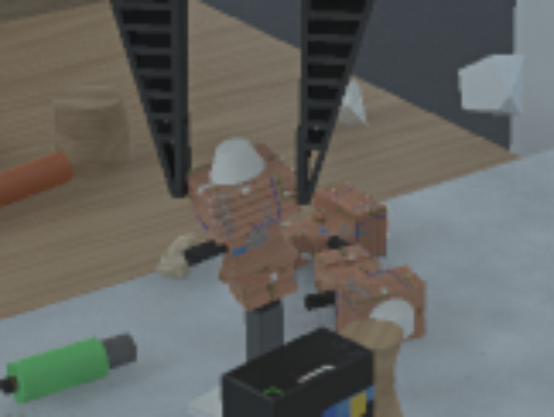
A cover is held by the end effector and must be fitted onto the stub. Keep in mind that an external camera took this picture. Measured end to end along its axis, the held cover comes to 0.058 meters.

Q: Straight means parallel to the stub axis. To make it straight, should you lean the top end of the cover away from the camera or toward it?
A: away
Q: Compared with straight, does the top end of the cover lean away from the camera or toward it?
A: toward
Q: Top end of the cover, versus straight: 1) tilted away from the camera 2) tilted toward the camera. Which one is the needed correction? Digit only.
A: 1
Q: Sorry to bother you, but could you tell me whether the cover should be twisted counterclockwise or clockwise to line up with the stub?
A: Counterclockwise
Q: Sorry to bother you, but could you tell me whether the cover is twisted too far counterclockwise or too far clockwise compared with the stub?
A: Clockwise
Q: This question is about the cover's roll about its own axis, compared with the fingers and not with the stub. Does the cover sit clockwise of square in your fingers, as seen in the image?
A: No
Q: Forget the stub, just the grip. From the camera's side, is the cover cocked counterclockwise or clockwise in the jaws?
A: counterclockwise
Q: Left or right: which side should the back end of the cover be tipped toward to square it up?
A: Right
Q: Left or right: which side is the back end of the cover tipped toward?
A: Left
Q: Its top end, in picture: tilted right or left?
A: left
